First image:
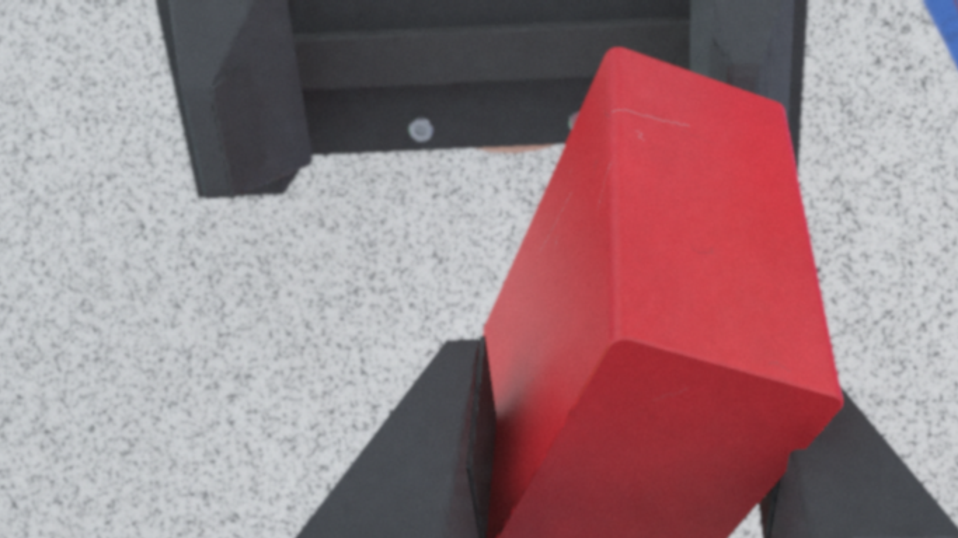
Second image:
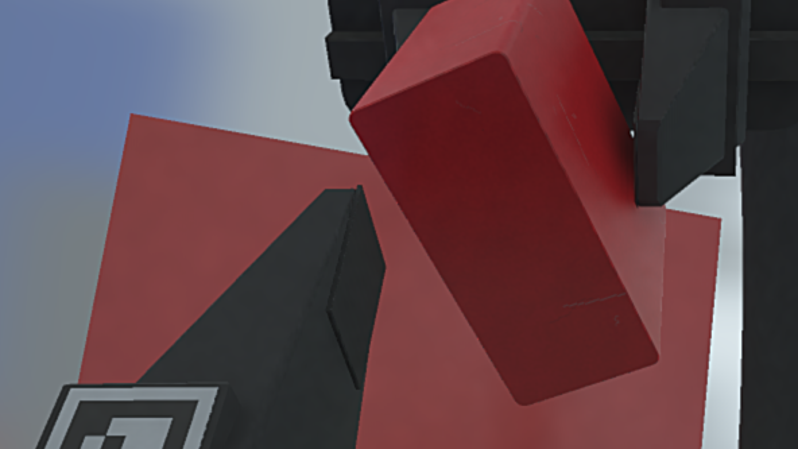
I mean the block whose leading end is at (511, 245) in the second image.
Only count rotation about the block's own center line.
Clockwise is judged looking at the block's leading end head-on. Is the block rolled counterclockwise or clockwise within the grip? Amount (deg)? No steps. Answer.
23 degrees counterclockwise
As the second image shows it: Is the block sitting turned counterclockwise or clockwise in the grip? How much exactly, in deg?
23 degrees counterclockwise
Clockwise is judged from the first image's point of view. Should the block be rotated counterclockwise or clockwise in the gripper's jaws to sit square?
counterclockwise
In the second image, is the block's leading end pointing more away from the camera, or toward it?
toward
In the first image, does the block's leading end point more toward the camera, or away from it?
away
